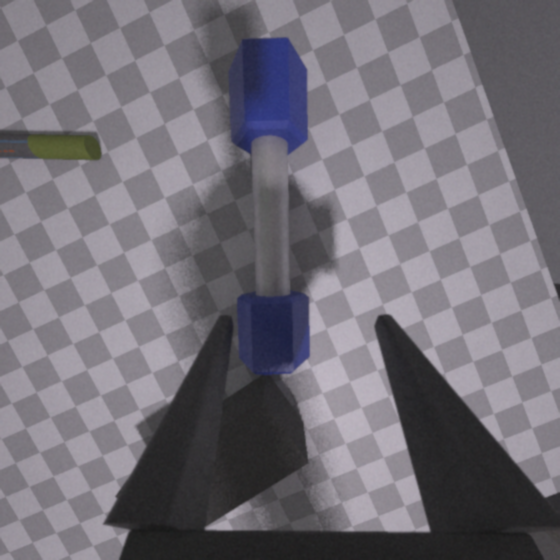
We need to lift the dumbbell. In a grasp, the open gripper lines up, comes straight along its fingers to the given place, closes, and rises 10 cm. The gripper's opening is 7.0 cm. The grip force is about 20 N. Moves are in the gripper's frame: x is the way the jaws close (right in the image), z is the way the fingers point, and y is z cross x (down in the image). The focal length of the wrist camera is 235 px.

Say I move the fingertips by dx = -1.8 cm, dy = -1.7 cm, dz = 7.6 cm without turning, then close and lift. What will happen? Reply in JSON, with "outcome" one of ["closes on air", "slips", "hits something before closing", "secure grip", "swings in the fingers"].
{"outcome": "secure grip"}

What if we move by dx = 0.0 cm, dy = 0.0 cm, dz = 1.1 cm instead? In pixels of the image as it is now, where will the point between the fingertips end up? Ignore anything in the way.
(302, 304)

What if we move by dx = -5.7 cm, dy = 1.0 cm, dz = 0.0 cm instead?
(193, 334)

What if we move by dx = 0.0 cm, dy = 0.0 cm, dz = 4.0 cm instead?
(299, 270)

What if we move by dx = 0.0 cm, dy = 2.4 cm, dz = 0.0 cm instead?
(301, 349)

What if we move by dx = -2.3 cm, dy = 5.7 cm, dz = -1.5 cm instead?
(261, 402)

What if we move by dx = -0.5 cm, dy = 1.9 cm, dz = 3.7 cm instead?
(291, 296)

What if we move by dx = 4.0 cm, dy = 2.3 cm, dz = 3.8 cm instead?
(357, 299)
